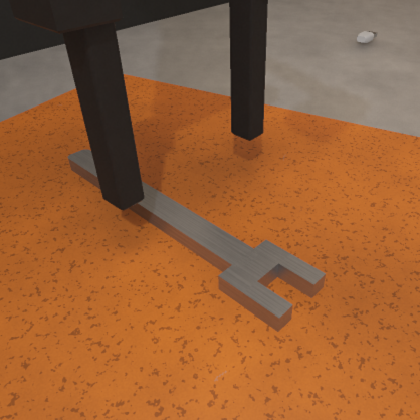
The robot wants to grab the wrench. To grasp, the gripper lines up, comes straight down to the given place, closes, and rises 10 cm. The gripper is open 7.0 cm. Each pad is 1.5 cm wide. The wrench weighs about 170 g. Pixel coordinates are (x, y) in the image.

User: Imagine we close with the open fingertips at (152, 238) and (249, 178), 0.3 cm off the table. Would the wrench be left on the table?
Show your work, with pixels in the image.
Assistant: Way in: clear.
The fingers overlap it by 0.6 cm from their tips.
Width at the pads: 1.3 cm
Once gripped, the pads press on it head-on.
Weight: about 170 g
Center of mass: (177, 221), 0.1 cm horizontally from the middle of where it's gripped
The pads can hold that.
Answer: No
